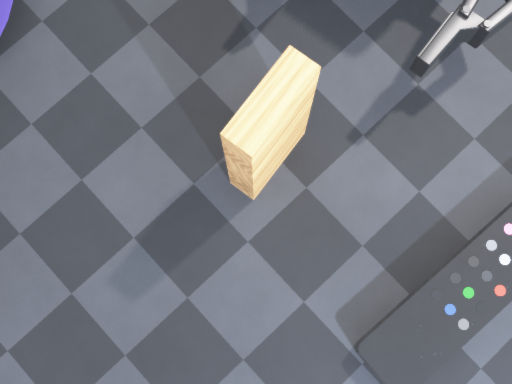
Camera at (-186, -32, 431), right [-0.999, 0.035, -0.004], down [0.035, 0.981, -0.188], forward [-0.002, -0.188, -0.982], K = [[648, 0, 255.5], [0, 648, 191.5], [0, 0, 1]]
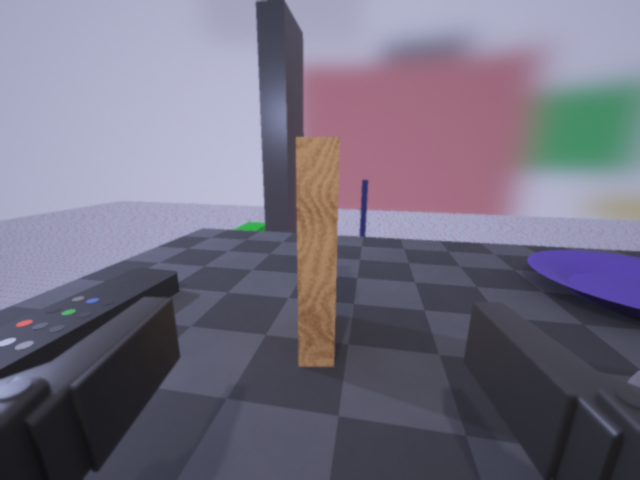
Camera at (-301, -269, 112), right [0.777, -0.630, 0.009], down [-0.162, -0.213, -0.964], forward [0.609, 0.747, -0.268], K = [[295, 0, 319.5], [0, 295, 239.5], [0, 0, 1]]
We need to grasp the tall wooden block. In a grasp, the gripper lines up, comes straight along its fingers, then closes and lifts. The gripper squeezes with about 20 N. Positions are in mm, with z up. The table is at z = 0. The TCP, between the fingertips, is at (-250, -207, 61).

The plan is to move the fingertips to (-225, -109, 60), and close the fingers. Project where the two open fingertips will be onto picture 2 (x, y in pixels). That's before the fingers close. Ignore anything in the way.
(178, 245) and (324, 247)

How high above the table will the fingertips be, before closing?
60 mm

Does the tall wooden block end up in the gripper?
No
